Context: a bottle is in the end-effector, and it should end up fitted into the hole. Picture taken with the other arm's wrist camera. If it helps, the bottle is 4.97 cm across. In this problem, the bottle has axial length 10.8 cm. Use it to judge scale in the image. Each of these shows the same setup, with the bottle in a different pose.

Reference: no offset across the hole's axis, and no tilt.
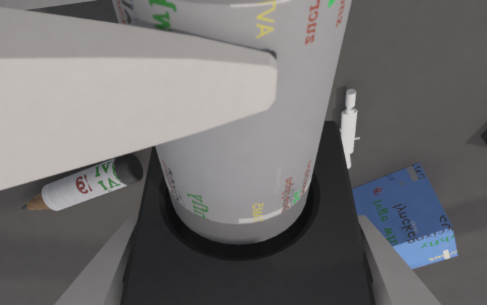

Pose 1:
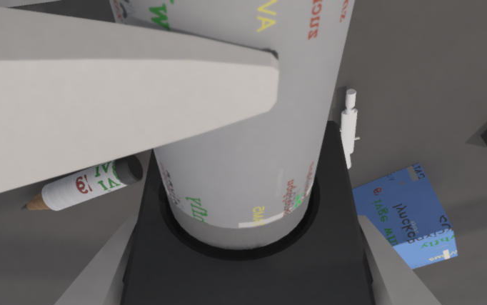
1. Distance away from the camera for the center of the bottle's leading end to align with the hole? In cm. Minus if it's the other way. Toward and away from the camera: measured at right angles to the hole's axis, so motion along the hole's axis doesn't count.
0.31
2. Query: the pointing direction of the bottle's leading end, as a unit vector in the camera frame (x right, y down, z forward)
[0.00, 0.58, 0.82]

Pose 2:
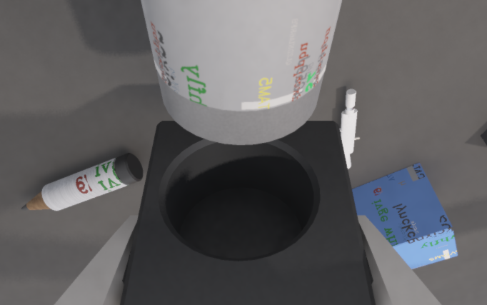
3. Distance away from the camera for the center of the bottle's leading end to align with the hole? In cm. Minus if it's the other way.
-1.55
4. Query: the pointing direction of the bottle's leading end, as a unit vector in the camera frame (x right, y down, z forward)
[-0.03, 0.53, 0.85]

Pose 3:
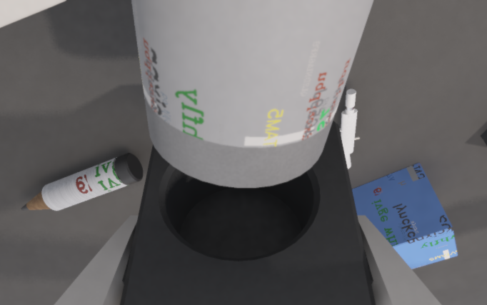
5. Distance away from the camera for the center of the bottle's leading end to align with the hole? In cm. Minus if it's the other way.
0.42
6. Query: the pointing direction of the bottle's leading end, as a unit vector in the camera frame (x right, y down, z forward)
[-0.10, 0.64, 0.76]
